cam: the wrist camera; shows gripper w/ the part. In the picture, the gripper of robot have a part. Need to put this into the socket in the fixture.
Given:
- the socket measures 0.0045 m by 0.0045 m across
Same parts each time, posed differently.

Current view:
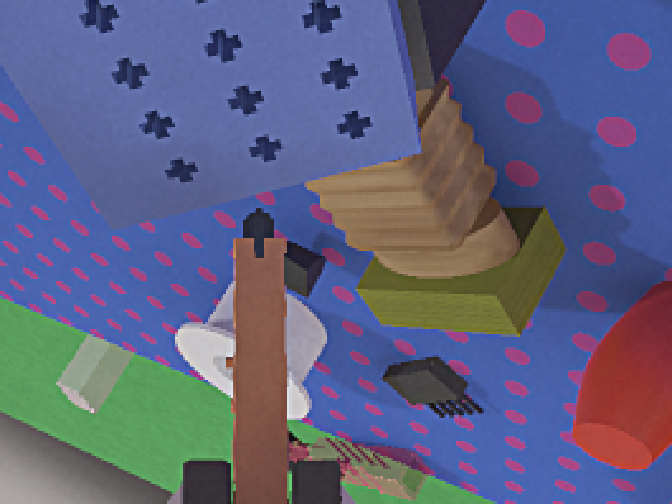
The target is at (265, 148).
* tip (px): (258, 214)

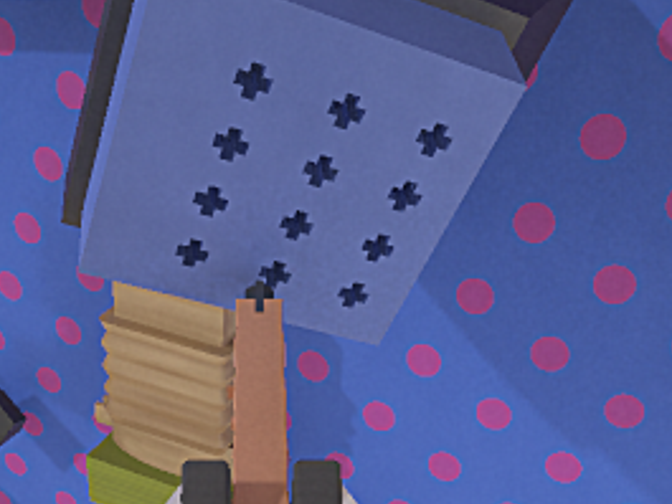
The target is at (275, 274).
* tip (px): (259, 287)

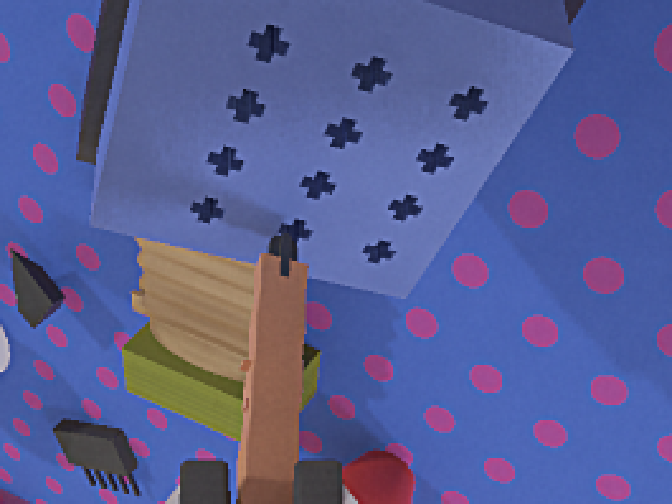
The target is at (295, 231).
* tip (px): (283, 238)

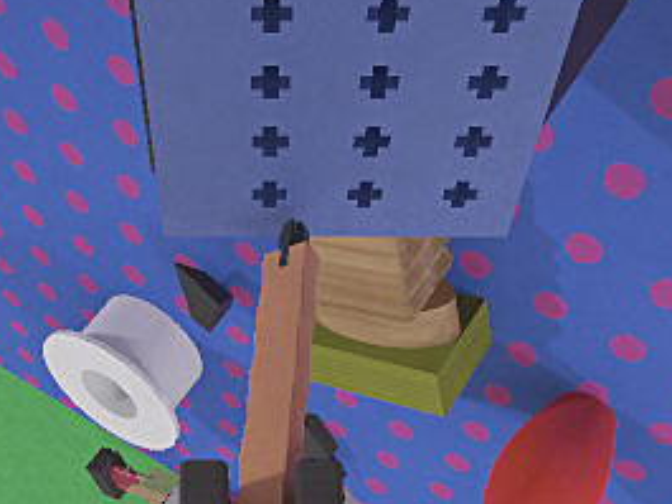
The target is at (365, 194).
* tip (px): (295, 225)

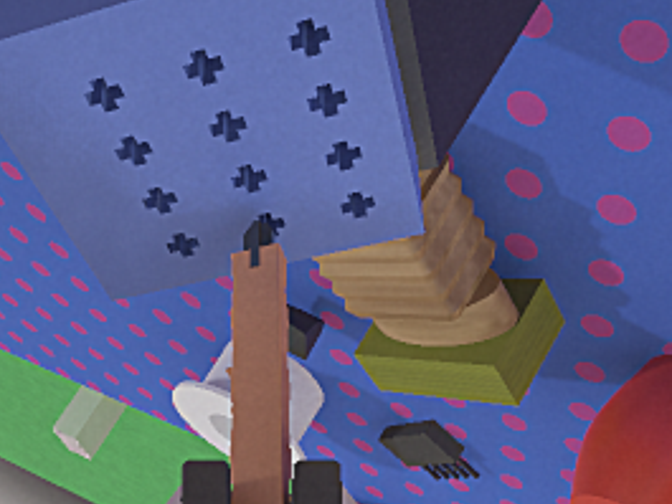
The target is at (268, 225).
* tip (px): (259, 226)

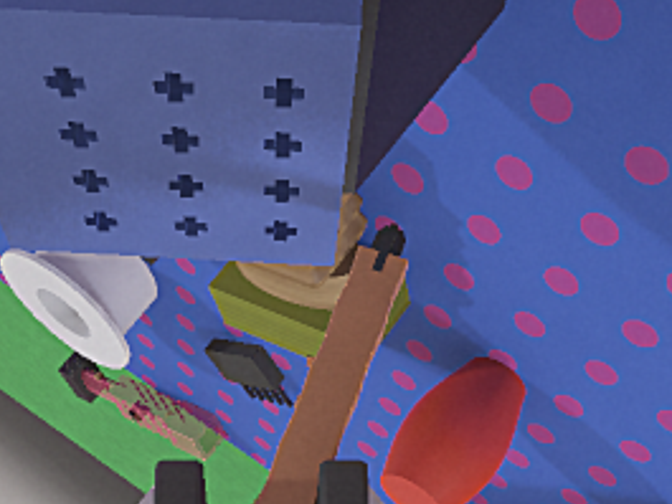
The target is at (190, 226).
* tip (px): (394, 230)

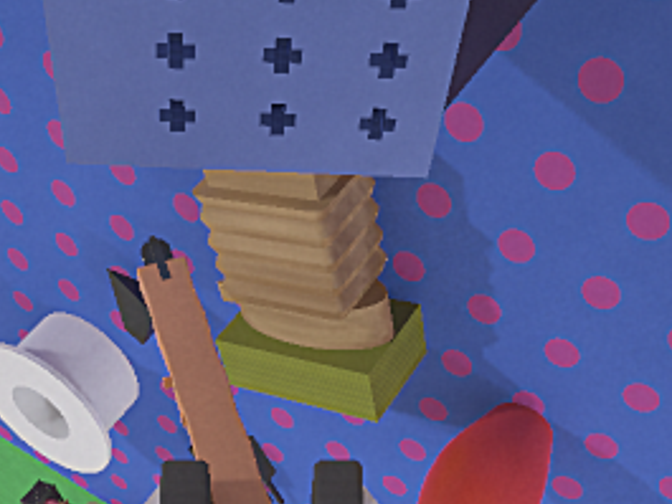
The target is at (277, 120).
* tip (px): (152, 242)

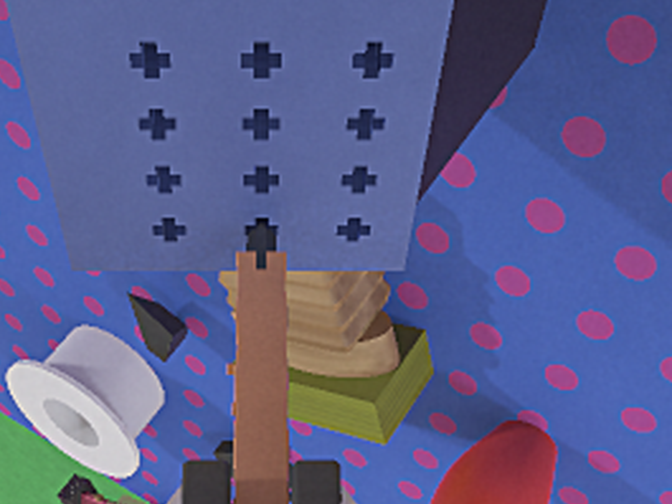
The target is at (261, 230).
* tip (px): (261, 231)
